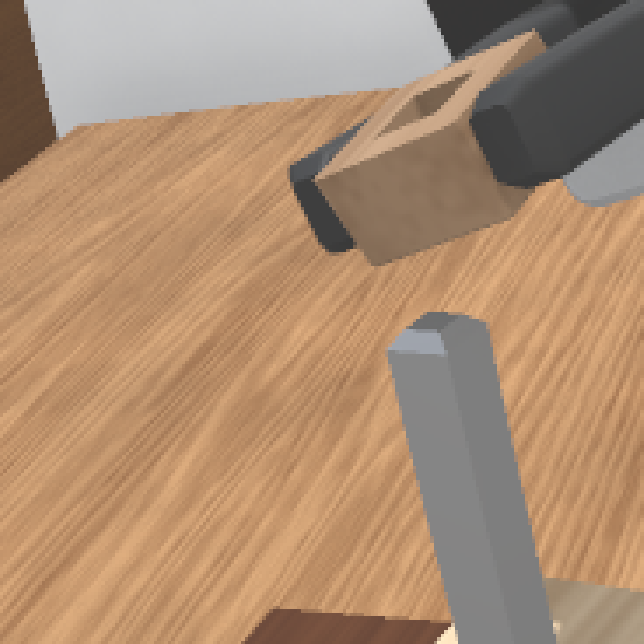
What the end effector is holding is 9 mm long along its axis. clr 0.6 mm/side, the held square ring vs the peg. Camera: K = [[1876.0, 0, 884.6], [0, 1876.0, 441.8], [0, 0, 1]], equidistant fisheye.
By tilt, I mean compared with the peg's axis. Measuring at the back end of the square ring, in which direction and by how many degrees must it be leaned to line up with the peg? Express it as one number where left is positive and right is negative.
-20.9°
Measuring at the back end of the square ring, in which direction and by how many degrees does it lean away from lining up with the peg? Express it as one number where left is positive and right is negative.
+20.9°
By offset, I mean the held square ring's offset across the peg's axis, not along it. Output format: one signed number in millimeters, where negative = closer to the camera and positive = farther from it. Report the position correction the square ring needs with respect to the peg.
-7.1
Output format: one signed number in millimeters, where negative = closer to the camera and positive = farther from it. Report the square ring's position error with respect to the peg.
7.1
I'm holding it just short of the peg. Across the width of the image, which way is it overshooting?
To the right.
